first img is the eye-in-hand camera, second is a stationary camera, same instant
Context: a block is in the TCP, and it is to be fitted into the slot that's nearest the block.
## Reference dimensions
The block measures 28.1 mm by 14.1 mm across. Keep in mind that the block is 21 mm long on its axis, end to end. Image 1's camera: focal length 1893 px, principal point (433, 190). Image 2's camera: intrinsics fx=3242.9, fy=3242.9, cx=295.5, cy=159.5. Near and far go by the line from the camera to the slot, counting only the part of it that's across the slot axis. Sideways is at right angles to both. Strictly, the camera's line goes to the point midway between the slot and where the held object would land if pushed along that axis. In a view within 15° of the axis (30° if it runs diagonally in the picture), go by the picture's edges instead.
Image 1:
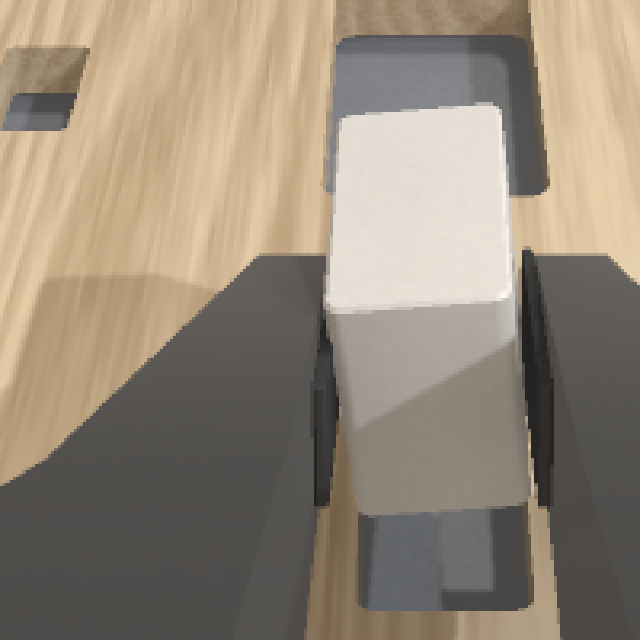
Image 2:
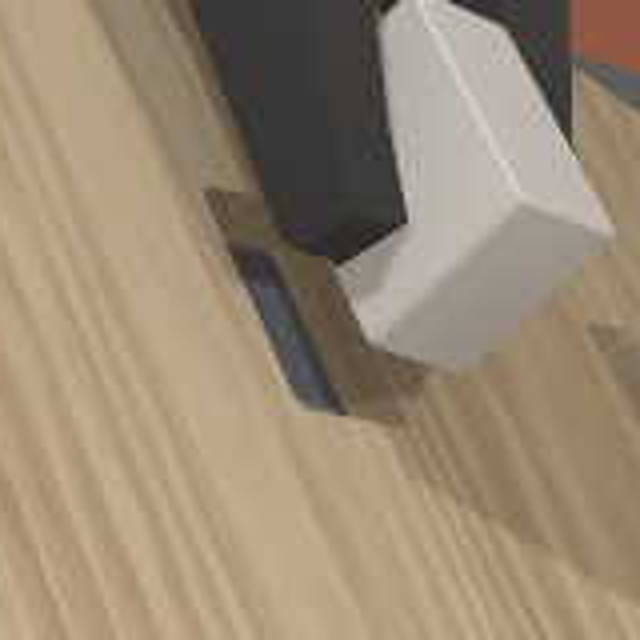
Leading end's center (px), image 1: (443, 400)
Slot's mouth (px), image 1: (443, 491)
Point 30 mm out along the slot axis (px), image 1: (444, 207)
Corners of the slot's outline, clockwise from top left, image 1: (362, 388), (519, 387), (536, 610), (355, 612)
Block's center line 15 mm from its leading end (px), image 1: (425, 258)
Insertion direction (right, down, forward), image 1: [0.00, 0.84, 0.55]
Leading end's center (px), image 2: (365, 253)
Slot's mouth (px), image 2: (304, 305)
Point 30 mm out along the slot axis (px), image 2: (492, 94)
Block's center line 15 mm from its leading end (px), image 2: (470, 150)
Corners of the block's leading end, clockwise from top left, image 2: (265, 128), (363, 166), (467, 380), (367, 347)
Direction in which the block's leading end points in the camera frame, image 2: [-0.65, 0.65, 0.40]
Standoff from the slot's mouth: 9.2 mm
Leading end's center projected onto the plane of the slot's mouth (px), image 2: (309, 315)
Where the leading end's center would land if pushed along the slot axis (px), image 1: (443, 481)
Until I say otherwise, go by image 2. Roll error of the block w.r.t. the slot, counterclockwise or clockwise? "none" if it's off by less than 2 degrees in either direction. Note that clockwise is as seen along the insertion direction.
none
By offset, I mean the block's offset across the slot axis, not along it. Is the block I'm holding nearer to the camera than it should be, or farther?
It's nearer than it should be.
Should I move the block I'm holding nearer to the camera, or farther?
I should move it farther.
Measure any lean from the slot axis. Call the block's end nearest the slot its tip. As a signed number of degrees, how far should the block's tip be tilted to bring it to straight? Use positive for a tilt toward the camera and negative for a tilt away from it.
-4°
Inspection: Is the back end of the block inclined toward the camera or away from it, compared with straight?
The back end is inclined 4° away from the camera.
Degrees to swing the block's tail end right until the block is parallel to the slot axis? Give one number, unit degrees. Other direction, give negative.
-4
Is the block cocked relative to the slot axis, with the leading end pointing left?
Yes
